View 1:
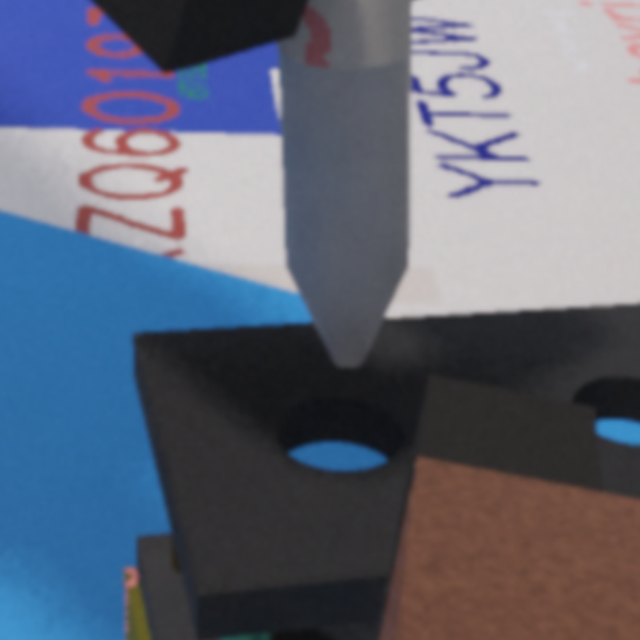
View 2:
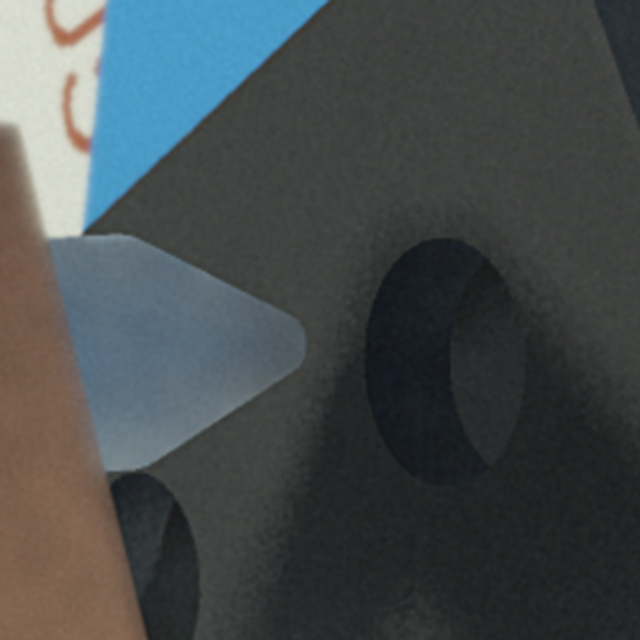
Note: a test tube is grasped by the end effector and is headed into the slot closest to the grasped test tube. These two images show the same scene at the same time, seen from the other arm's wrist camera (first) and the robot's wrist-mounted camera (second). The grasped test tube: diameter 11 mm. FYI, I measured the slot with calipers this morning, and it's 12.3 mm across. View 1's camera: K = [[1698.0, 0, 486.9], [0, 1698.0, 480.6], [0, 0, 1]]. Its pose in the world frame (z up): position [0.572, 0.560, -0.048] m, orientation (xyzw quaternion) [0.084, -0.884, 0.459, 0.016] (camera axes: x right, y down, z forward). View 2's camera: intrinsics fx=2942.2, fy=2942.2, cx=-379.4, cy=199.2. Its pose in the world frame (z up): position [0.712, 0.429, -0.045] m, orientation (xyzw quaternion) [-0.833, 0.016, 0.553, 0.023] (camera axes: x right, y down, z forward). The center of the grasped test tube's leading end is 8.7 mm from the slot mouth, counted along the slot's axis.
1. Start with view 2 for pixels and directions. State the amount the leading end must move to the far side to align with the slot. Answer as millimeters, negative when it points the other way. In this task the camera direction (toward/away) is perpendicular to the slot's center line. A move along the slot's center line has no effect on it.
-0.5
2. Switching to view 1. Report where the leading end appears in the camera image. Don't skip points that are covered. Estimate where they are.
(348, 360)
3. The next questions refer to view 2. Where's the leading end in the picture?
(287, 343)
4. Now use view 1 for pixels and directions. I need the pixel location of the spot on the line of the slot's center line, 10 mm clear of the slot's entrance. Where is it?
(345, 342)
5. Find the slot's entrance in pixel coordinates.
(339, 432)
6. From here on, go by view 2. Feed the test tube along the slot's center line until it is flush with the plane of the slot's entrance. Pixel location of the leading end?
(434, 343)
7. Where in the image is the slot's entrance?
(441, 362)
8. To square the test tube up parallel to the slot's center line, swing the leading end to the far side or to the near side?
Near side
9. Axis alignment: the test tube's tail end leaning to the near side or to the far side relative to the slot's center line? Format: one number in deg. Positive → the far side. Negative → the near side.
-5
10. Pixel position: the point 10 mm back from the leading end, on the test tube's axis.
(119, 352)
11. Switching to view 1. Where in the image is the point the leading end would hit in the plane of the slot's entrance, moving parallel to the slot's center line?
(343, 438)
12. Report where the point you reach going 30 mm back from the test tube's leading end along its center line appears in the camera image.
(344, 37)
